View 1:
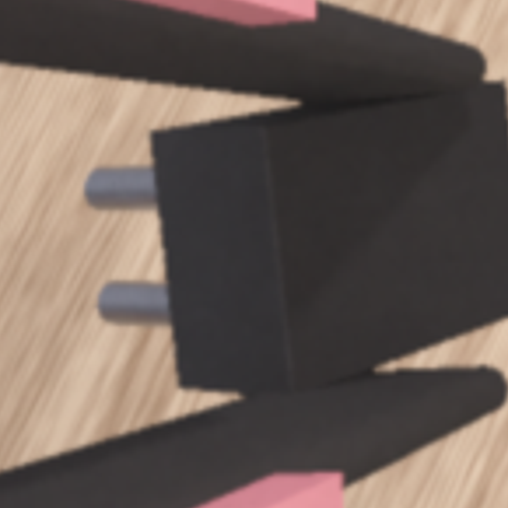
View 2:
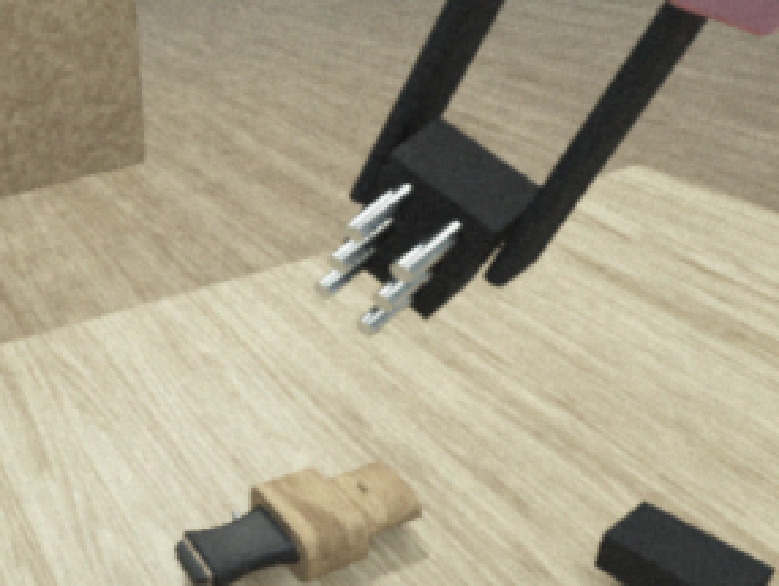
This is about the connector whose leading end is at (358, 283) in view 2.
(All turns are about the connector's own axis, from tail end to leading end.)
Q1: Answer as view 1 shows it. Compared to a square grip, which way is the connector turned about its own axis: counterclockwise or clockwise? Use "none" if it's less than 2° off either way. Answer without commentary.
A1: counterclockwise

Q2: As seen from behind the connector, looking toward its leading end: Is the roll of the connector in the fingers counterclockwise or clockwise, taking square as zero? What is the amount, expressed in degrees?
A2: 8° counterclockwise

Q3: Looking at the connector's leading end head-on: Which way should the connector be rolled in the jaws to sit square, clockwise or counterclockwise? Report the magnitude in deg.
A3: 8° counterclockwise

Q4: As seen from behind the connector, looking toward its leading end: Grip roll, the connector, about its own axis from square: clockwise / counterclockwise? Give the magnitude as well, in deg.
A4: 8° counterclockwise
